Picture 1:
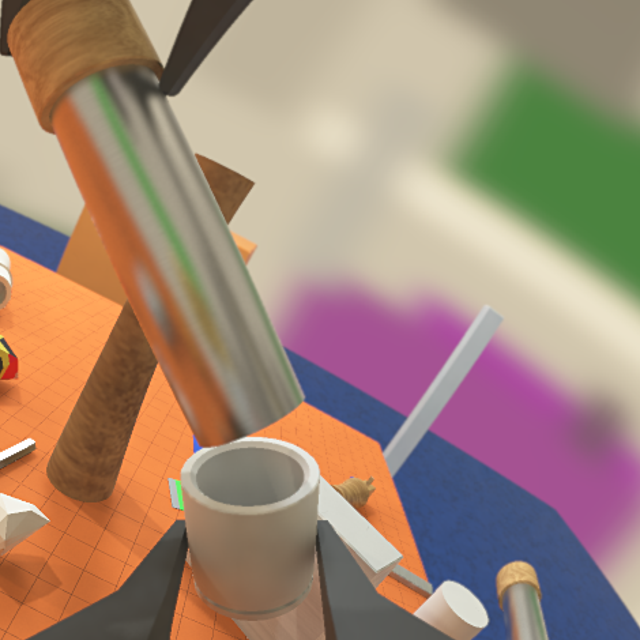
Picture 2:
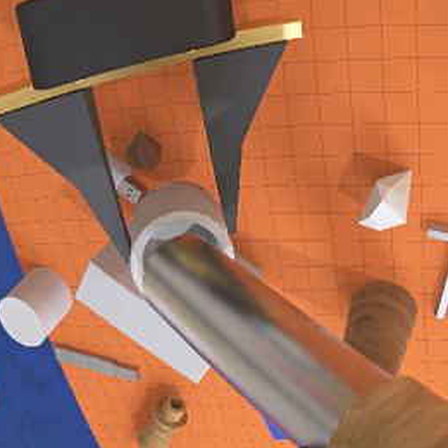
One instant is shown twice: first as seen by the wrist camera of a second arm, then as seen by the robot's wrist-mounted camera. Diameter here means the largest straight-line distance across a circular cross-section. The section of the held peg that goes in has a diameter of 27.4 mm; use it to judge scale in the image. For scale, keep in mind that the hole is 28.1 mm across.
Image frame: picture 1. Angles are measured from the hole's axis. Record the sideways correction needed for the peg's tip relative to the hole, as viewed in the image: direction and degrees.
Left, 23.2°
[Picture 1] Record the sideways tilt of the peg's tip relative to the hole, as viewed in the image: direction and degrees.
Right, 23.2°
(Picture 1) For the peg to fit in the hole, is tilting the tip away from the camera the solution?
Yes
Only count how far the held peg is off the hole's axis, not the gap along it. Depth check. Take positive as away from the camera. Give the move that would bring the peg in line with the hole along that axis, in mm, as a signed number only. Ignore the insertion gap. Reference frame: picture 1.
+3.0
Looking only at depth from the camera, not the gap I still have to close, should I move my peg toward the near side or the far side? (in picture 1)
Toward the far side.
